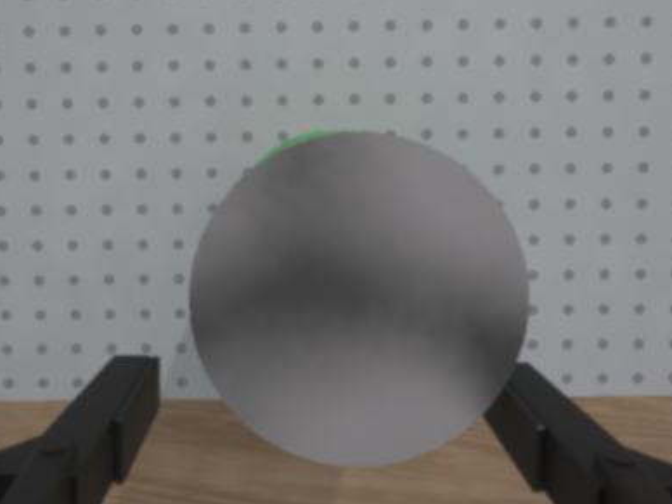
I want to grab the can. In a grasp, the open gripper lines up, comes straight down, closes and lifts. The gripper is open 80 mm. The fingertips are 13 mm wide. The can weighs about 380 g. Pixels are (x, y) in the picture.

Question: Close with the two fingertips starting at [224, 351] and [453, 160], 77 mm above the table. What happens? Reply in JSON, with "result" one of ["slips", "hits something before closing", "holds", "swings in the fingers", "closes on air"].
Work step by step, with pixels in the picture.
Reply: Way in: clear.
The fingers overlap it by 33 mm from their tips.
Width at the pads: 73 mm
Once gripped, the pads press on it head-on.
Weight: about 380 g
Center of mass: [339, 253], 4 mm horizontally from the middle of where it's gripped
The pads can hold that.
Answer: {"result": "holds"}
